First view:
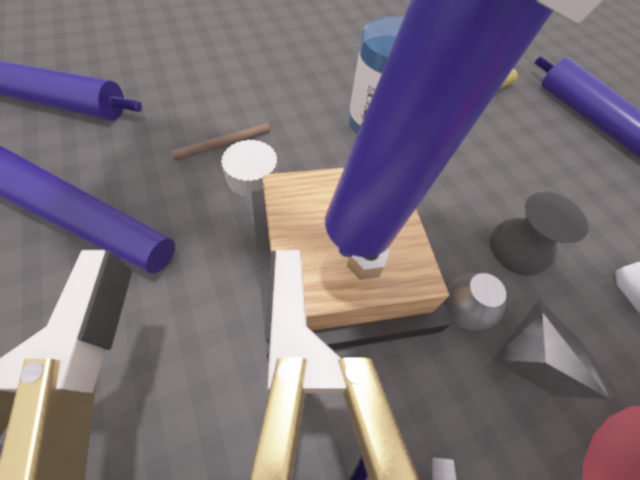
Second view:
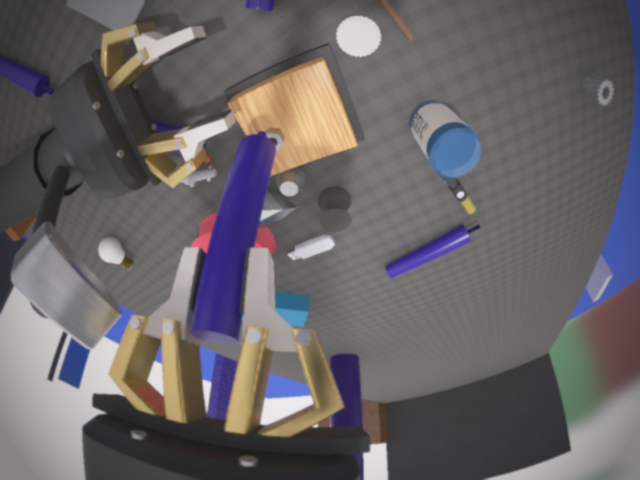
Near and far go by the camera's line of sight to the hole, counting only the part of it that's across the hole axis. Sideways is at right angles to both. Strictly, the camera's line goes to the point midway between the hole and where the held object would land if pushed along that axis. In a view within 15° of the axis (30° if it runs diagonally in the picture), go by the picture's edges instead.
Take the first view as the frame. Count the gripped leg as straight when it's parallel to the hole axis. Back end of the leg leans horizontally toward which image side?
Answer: Right

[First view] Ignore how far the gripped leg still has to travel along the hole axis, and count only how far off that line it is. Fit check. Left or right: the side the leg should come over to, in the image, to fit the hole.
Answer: Right

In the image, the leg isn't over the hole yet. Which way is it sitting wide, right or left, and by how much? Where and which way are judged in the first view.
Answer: Left, 7.9 mm

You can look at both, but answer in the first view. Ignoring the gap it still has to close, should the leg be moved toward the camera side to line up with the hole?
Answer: No

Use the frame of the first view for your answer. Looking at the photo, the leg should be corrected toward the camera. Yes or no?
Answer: No
